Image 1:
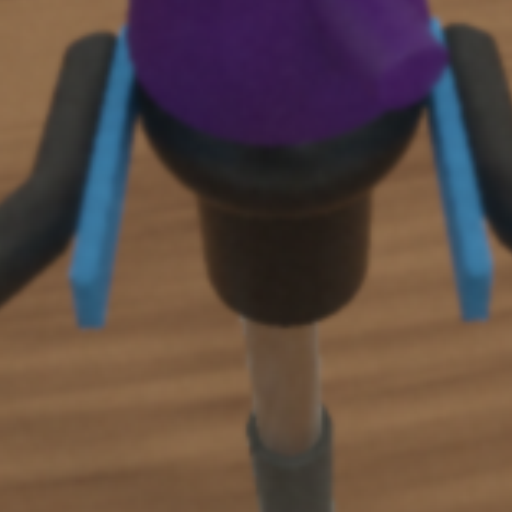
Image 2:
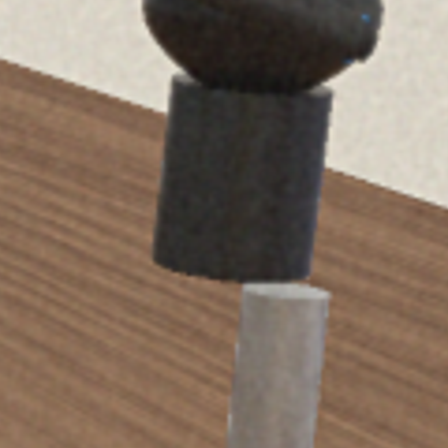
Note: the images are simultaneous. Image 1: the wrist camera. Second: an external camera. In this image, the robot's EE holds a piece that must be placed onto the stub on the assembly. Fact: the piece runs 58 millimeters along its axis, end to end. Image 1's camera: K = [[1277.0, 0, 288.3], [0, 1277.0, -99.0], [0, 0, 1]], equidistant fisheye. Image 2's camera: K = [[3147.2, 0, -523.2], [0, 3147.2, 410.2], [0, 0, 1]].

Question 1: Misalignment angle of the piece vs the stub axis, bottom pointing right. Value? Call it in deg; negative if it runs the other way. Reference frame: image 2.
-1
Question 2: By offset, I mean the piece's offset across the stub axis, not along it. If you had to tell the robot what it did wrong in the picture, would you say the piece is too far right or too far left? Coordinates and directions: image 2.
I'd say it's too far left.
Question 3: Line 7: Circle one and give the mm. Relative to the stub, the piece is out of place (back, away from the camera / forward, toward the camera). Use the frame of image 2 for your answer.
Forward, toward the camera, 3.2 mm
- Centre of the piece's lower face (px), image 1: (286, 257)
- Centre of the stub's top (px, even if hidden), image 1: (270, 214)
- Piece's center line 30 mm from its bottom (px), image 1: (278, 23)
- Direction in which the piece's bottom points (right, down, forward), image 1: [0.02, 0.74, 0.68]
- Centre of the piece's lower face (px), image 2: (229, 268)
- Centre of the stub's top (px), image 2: (285, 290)
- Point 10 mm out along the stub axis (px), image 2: (297, 180)
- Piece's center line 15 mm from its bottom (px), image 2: (250, 100)
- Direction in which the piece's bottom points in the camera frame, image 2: [-0.06, 0.97, 0.24]
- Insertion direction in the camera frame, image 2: [-0.05, 0.97, 0.23]
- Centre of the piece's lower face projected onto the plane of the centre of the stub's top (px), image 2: (227, 291)
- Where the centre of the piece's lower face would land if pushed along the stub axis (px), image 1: (287, 270)
